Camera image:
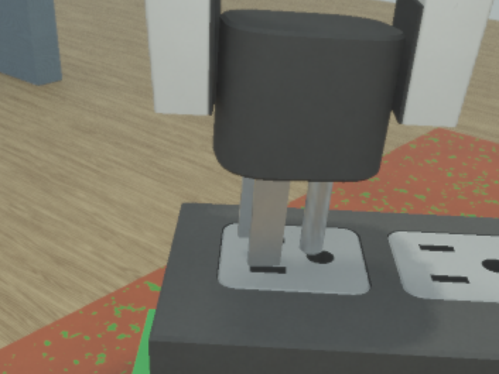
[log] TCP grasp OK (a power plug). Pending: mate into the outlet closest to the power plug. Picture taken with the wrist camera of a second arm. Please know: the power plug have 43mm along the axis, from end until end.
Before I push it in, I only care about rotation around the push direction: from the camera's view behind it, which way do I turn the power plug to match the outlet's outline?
Clockwise
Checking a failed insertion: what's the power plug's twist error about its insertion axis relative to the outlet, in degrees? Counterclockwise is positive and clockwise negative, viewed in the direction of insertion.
10°
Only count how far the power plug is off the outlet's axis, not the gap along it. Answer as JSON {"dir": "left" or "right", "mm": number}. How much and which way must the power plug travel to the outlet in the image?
{"dir": "right", "mm": 2.1}
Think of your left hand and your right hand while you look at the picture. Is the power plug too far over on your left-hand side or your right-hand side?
It's too far over on the left-hand side.
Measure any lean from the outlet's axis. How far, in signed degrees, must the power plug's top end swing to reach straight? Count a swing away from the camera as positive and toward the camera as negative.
-4°
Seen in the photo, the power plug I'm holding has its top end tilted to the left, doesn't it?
No
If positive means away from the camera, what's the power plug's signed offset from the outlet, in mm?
-3.5 mm
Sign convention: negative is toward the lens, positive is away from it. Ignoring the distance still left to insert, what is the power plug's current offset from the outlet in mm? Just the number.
-3.5
